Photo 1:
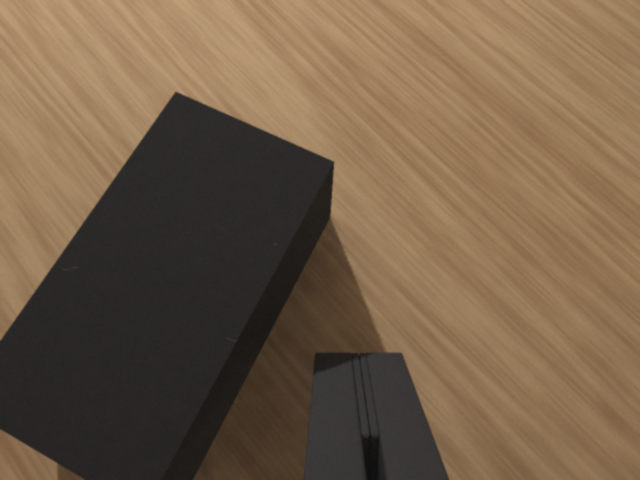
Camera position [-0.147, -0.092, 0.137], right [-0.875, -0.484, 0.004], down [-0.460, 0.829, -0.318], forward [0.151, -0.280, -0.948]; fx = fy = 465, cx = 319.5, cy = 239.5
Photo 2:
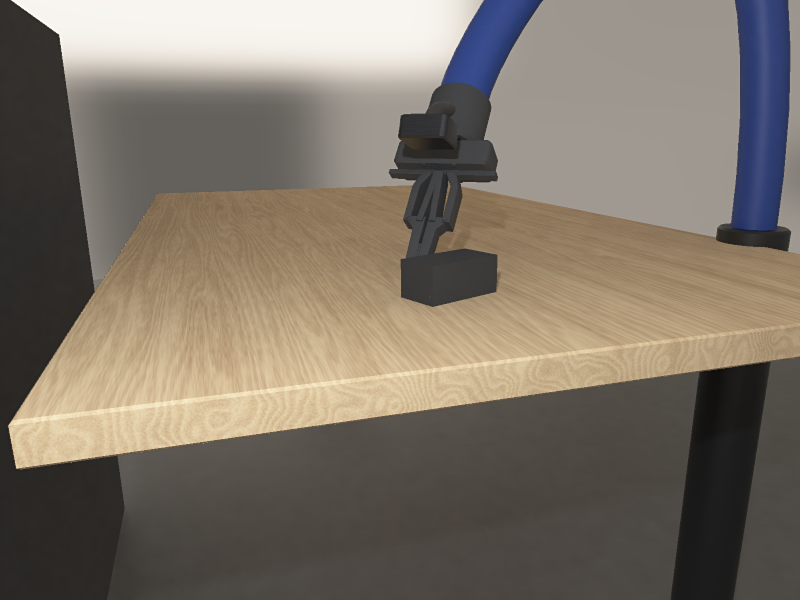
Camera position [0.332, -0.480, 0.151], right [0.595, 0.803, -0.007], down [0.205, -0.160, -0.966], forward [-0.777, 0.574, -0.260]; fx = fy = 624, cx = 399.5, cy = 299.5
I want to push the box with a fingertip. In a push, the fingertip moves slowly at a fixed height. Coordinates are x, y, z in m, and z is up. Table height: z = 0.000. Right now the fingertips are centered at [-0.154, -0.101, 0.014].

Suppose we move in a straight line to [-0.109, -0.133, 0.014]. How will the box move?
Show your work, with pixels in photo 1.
The push goes from [357, 379] to [268, 196].
In photo 1, it goes mostly up.
The center of mass is at [184, 289]. Projected to the push's height, it's at [188, 293].
The push's line passes right of the center of mass.
Pushing up, right of the center of mass, turns it counterclockwise.
Answer: It slides, and turns counterclockwise by about 20° (seen from above).

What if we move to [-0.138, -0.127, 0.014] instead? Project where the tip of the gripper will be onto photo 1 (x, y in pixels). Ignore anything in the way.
[348, 261]

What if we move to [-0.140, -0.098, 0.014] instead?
[304, 363]
